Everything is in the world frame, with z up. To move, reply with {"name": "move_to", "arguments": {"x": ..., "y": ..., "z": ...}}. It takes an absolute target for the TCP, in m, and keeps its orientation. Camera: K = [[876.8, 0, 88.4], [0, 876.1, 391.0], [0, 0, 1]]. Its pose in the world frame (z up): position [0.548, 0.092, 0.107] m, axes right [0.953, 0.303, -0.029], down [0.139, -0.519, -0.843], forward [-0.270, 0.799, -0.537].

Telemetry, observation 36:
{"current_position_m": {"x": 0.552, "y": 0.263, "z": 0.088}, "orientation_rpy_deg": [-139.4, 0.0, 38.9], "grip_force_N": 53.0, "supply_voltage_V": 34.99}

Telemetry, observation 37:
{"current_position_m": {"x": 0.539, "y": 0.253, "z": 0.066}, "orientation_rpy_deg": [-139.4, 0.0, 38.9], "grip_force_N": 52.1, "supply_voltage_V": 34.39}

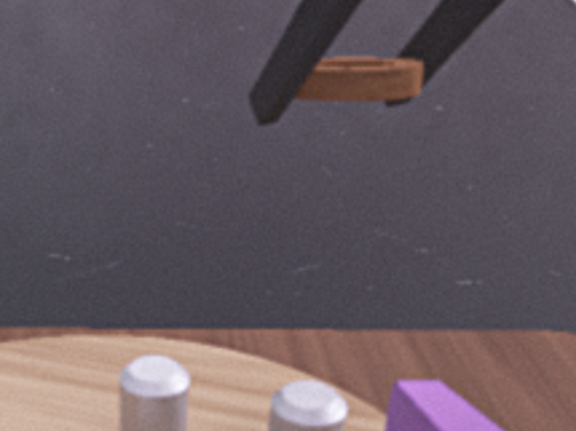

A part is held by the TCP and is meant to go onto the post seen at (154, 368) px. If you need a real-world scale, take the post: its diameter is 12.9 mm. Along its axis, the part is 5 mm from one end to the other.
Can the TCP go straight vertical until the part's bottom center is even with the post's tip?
{"name": "move_to", "arguments": {"x": 0.539, "y": 0.253, "z": 0.021}}
